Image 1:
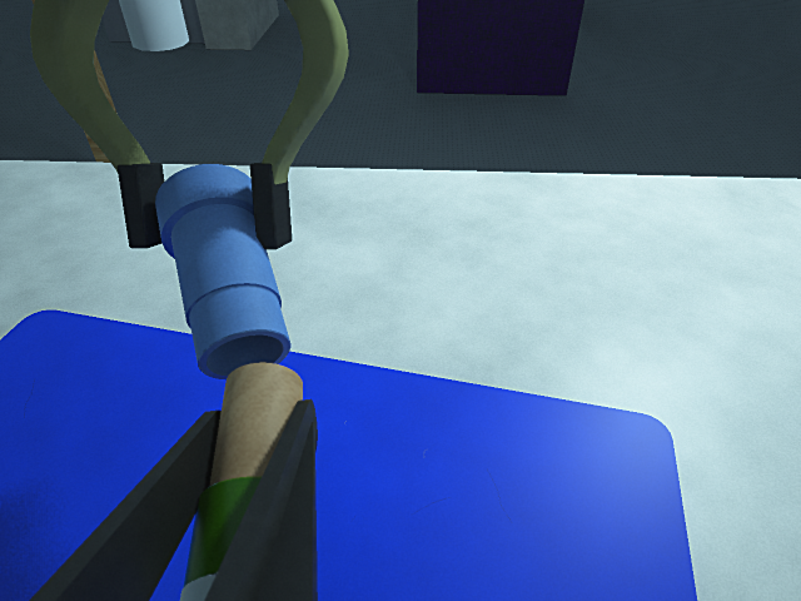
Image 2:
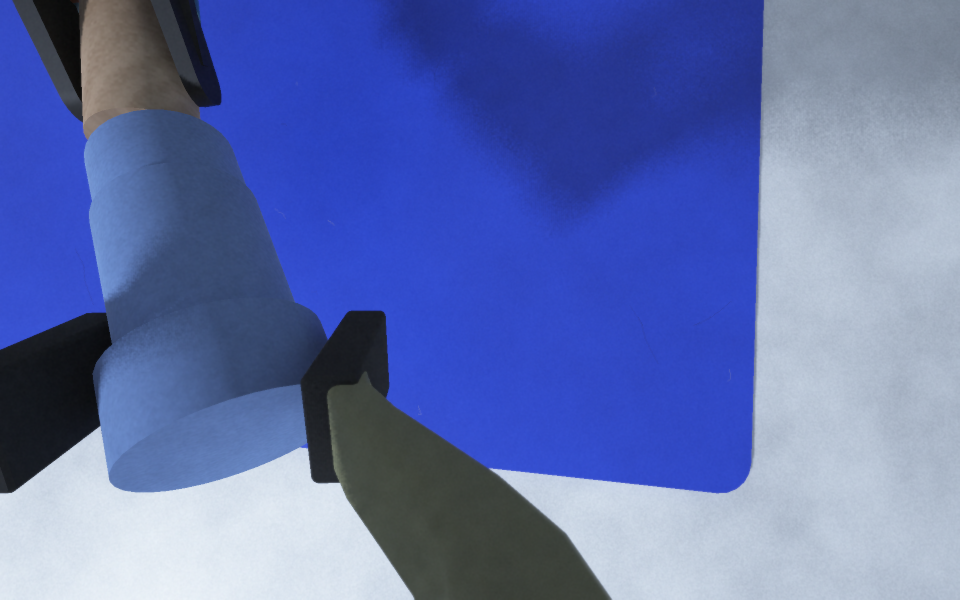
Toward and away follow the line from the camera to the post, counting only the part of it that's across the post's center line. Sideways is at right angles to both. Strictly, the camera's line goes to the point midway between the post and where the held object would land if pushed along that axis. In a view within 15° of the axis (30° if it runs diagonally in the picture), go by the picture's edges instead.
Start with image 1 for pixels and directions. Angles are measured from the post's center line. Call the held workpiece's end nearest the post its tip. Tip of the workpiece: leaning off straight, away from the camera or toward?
Away

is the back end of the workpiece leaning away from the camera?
no

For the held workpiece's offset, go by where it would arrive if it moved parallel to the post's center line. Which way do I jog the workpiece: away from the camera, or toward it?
away

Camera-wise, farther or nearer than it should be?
Nearer

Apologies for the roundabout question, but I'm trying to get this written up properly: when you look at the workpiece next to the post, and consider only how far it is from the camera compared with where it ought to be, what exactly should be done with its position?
Move it farther from the camera

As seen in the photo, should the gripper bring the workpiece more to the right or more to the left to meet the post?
It should bring it more to the right.

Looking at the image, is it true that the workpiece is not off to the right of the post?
Yes

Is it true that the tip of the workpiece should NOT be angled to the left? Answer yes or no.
no
